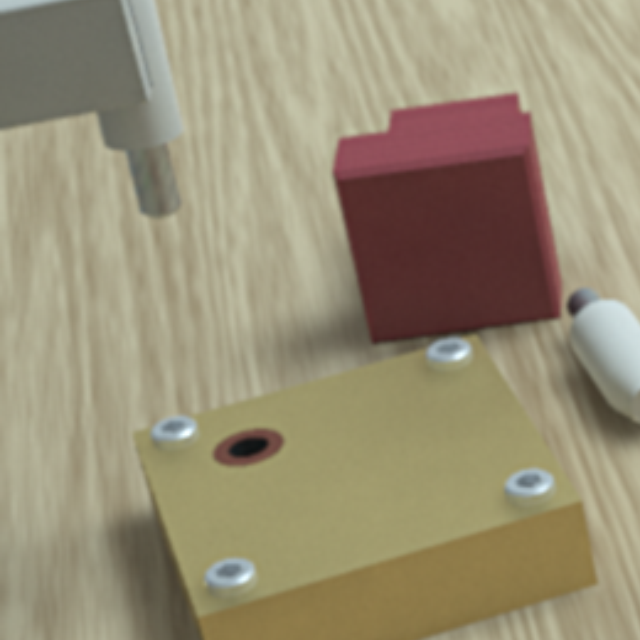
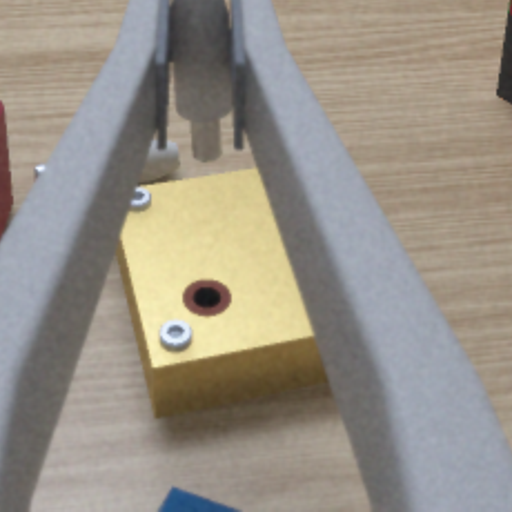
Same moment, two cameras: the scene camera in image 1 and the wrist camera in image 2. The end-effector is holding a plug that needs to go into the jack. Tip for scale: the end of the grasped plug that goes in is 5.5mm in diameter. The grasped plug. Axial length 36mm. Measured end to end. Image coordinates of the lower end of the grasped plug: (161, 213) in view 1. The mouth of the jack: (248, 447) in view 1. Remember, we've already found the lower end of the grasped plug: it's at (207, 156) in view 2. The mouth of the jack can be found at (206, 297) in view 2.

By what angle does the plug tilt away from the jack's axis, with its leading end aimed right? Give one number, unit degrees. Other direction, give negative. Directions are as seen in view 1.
-1.7

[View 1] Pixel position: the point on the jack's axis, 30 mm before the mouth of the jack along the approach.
(198, 257)

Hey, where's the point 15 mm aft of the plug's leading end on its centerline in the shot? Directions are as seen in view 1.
(136, 106)

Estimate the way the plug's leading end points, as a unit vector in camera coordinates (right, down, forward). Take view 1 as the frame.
[0.11, 0.87, 0.47]

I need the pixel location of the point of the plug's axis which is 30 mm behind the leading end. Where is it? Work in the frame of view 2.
(198, 12)

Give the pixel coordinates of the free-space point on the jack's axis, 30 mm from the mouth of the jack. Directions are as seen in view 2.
(207, 176)

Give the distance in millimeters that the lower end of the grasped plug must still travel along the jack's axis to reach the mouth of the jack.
37.2 mm

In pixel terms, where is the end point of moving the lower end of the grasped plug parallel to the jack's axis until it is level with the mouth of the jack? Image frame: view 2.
(206, 309)

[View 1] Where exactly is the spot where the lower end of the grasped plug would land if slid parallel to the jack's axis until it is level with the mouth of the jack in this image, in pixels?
(225, 451)

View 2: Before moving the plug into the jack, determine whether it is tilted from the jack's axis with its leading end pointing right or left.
right

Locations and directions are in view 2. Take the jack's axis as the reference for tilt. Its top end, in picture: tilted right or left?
left
